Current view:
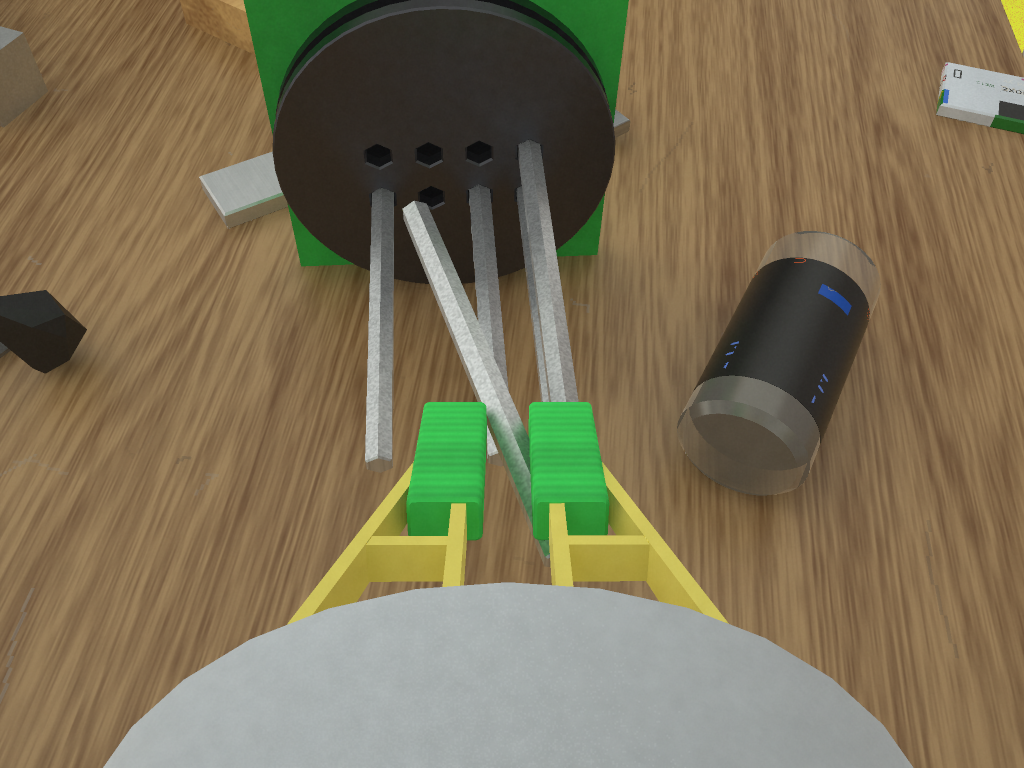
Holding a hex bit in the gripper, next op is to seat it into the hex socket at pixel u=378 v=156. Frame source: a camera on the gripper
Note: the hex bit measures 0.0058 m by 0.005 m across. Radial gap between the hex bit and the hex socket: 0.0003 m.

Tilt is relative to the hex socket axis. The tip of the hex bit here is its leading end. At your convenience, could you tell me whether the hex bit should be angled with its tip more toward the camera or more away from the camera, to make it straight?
Toward

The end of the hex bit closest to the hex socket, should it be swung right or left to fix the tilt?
It should be swung right.

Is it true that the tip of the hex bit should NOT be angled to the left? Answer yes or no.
yes

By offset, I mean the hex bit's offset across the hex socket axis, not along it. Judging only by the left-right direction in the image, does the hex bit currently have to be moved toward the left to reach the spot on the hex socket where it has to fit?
Yes

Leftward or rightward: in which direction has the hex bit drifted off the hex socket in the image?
Rightward

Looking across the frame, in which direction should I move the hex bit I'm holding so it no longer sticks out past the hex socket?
To the left.

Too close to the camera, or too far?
Too close.
